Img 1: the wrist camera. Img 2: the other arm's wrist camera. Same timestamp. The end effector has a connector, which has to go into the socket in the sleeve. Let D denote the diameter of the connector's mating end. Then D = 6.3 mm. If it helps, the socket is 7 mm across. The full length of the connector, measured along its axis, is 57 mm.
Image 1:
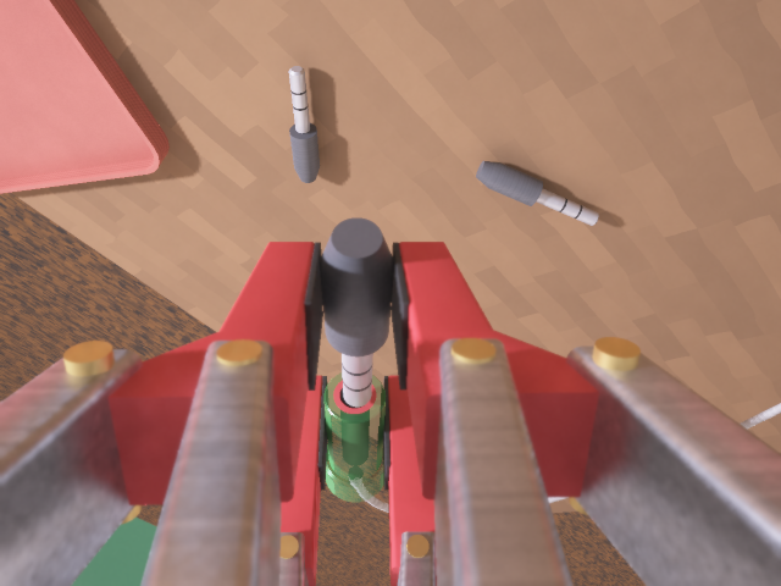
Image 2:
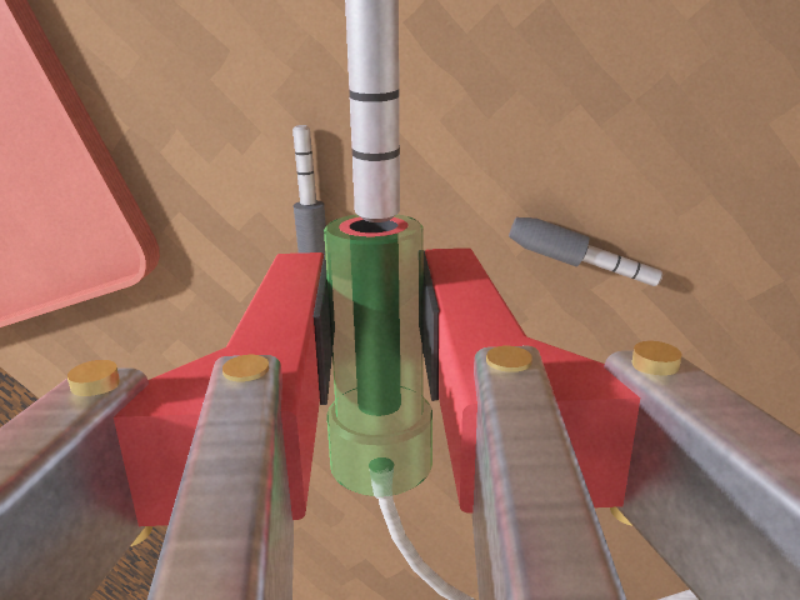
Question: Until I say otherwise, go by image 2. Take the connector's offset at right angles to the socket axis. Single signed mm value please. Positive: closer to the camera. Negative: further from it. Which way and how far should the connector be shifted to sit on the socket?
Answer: -1.2
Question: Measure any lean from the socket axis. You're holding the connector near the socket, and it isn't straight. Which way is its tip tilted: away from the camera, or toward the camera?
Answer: away
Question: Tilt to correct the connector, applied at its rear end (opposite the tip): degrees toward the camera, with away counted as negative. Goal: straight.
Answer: -6.5°
